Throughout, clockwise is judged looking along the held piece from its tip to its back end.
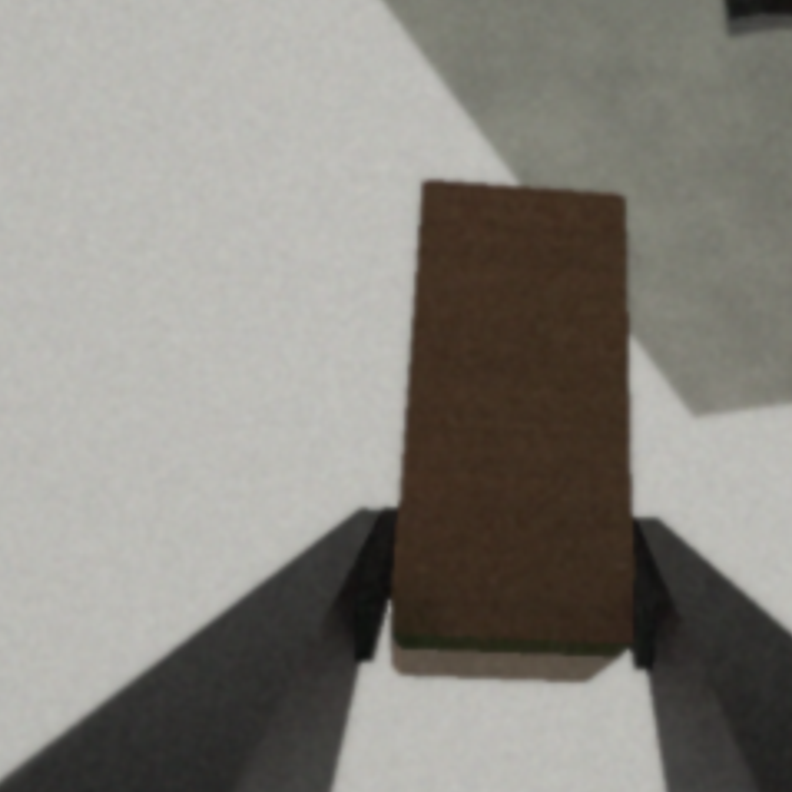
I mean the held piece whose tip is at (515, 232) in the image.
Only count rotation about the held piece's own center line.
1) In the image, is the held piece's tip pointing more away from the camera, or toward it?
away
